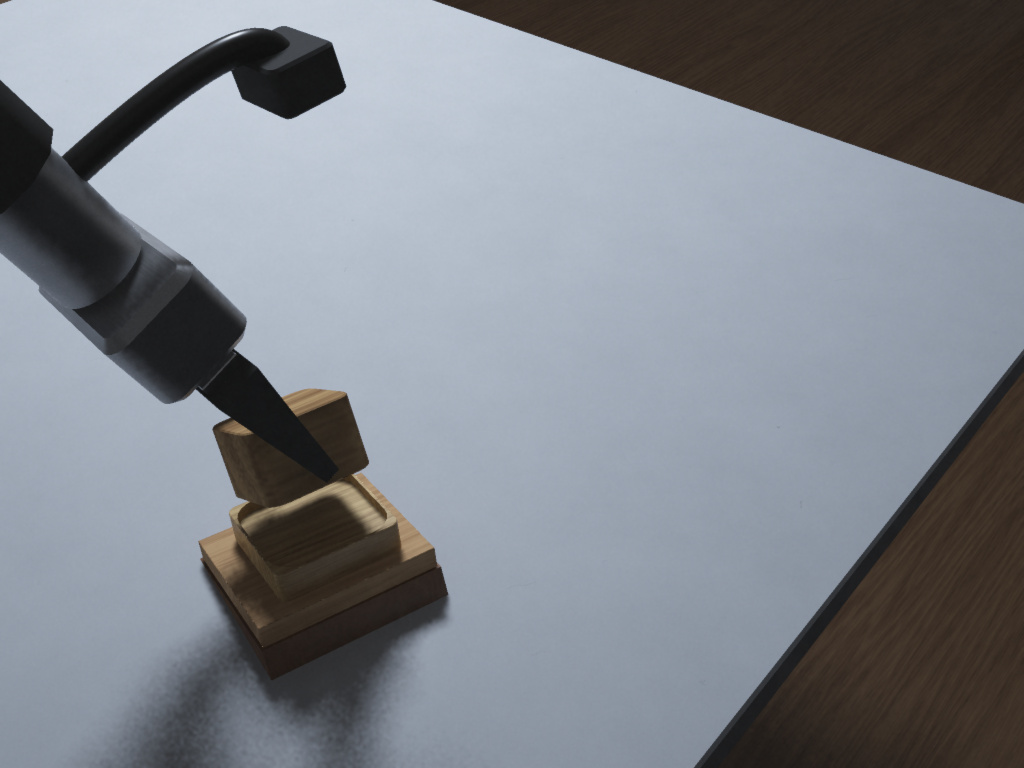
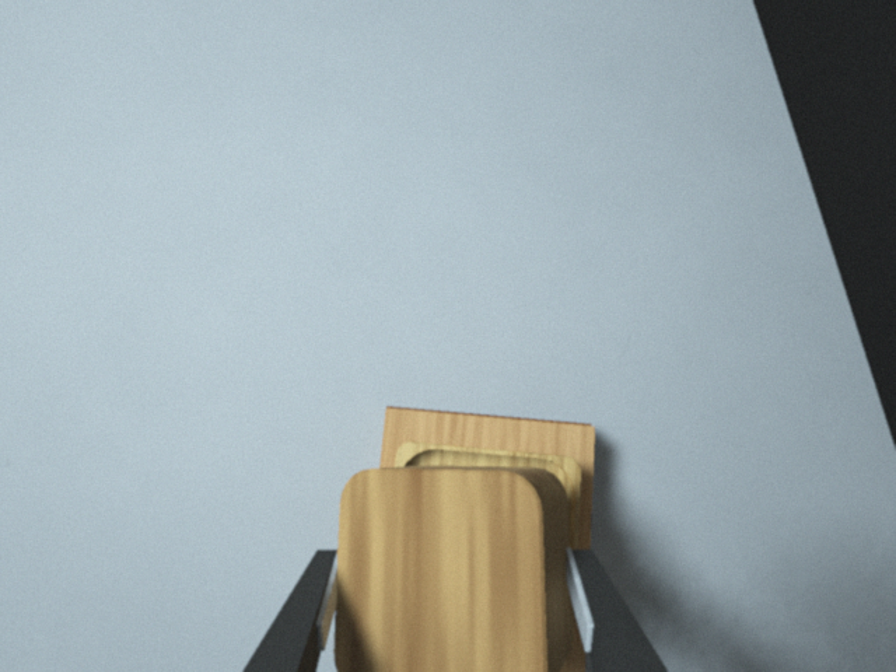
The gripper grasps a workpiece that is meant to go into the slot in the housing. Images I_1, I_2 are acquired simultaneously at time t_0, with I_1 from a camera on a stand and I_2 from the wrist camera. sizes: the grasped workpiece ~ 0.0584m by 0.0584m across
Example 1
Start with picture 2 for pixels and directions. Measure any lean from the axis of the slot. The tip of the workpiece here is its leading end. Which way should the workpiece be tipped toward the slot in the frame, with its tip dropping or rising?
rising
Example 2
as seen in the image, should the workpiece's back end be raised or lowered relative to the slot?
it should be lowered.
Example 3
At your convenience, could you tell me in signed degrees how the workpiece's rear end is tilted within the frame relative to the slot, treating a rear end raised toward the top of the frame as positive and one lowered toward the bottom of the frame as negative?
+1.6°
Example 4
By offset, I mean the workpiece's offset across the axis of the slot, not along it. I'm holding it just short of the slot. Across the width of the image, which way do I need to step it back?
To the right.
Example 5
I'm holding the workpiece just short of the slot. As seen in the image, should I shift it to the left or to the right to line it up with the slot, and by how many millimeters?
To the right, 2.1 mm
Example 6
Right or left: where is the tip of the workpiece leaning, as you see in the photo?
right
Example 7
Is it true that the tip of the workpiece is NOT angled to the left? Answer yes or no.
yes
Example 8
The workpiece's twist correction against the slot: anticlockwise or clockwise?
The twist correction is clockwise.
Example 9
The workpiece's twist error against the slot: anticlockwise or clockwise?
The twist error is anticlockwise.
